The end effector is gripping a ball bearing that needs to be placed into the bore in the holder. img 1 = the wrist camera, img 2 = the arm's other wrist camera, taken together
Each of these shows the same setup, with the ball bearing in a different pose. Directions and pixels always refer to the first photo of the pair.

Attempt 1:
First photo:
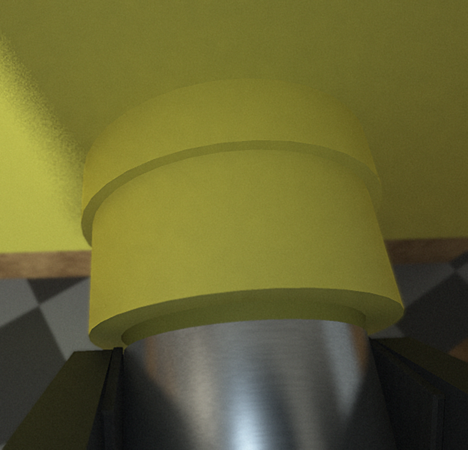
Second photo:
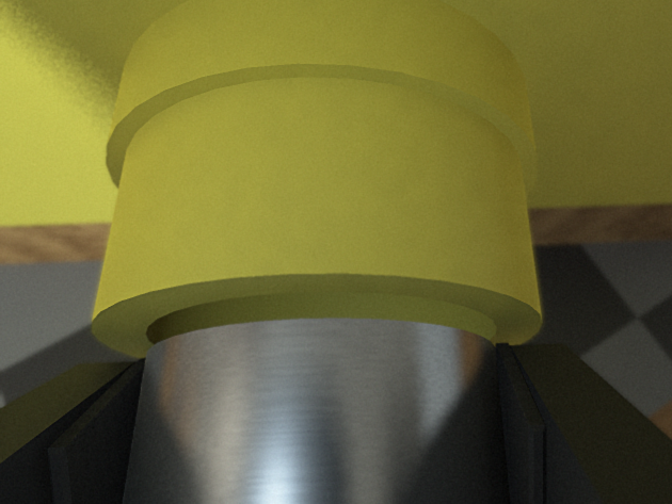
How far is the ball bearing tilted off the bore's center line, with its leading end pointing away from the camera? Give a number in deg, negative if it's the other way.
0
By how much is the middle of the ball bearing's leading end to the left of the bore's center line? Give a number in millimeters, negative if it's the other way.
0.0
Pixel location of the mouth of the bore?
[239, 334]
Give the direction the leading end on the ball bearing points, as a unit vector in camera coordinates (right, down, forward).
[-0.04, -0.89, 0.45]

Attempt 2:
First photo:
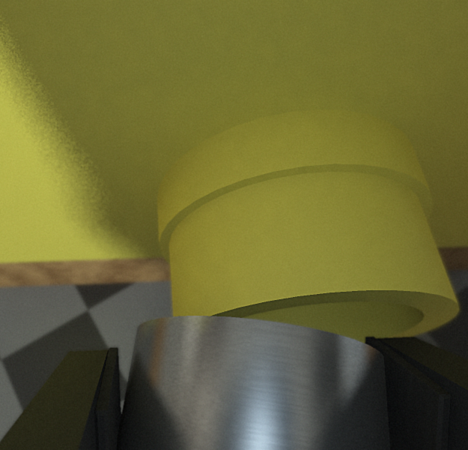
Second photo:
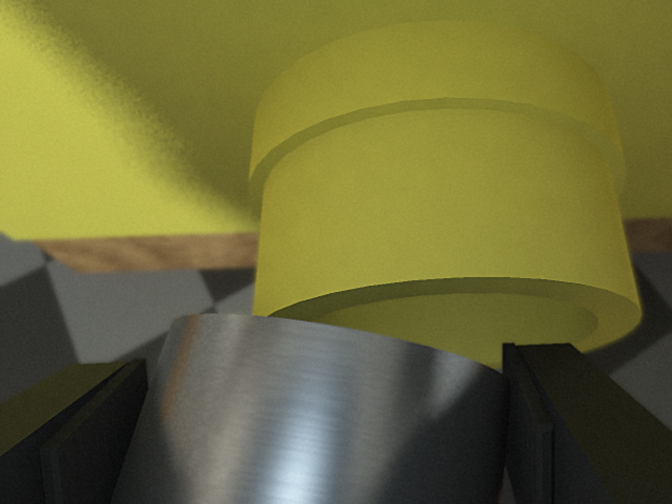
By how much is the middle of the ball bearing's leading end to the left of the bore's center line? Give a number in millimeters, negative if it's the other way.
9.3
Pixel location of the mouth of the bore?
[306, 333]
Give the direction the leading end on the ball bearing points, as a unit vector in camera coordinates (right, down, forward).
[0.15, -0.89, 0.43]
